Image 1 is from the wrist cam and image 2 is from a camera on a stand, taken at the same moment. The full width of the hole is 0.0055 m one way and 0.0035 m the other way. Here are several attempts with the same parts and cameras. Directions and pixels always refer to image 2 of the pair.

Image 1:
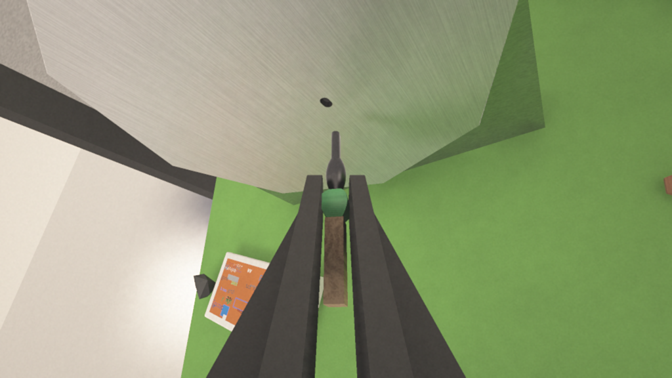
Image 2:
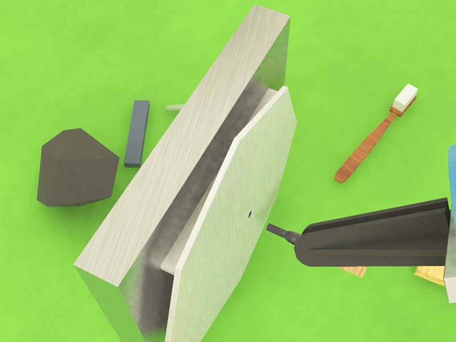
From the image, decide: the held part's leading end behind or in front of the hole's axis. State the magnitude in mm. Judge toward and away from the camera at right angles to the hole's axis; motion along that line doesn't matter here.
5.4 mm behind
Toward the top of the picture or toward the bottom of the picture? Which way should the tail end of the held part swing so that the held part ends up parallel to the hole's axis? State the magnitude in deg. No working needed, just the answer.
0 degrees

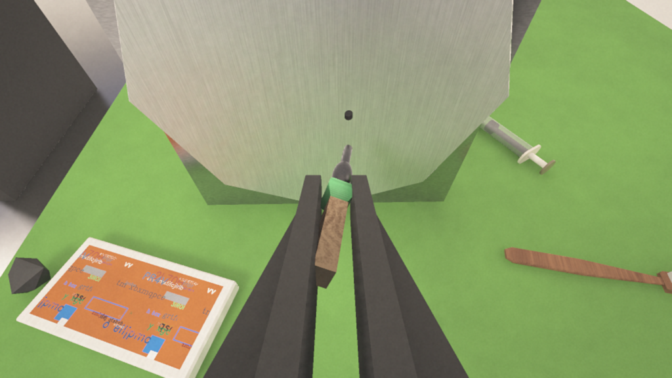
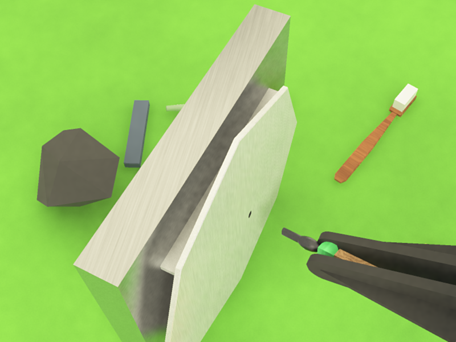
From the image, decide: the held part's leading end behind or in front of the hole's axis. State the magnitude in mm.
0.6 mm in front
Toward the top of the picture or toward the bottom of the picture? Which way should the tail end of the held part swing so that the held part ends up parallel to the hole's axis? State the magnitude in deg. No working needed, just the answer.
3 degrees up

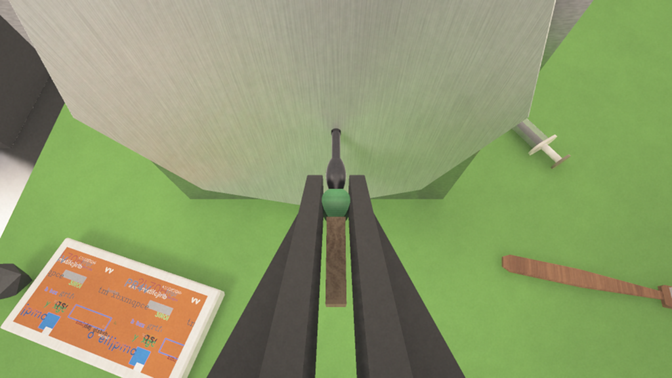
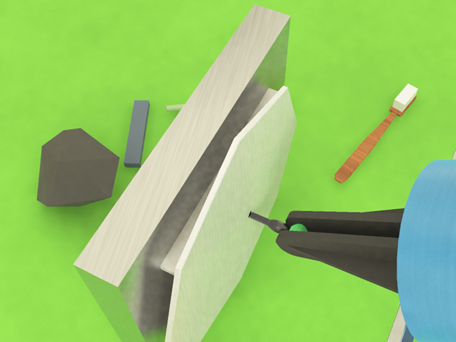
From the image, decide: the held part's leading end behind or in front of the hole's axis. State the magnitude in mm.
0.0 mm
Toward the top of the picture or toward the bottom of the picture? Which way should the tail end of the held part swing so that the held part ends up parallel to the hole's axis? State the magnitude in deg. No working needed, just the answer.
0 degrees

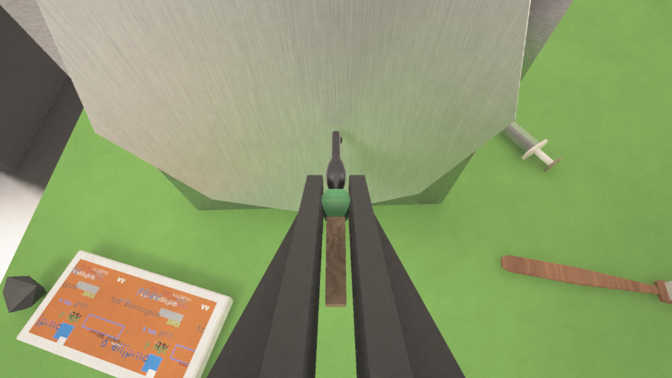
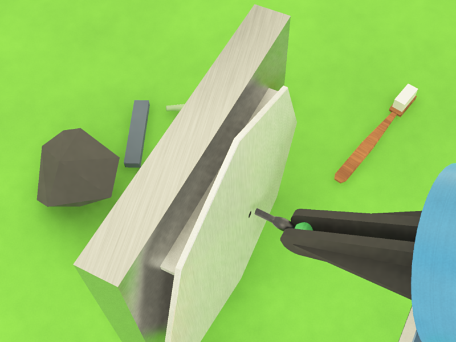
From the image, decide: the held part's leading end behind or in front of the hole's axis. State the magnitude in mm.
7.4 mm in front
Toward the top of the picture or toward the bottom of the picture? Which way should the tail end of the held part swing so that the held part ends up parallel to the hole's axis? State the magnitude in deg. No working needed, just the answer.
2 degrees up

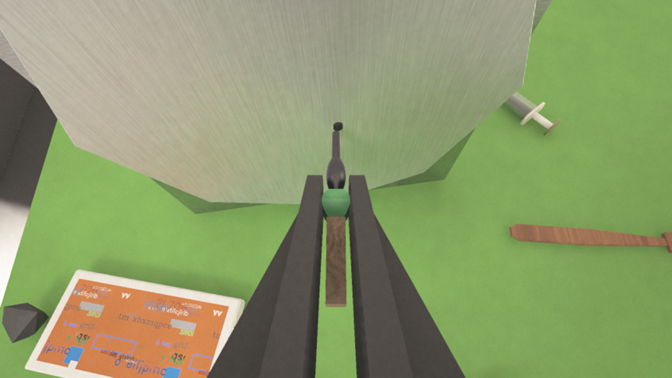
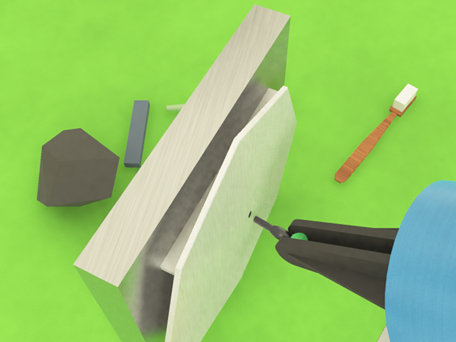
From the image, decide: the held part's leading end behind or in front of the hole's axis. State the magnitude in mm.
0.6 mm in front
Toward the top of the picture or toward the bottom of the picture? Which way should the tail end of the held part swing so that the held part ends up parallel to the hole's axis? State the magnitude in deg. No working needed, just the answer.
7 degrees up
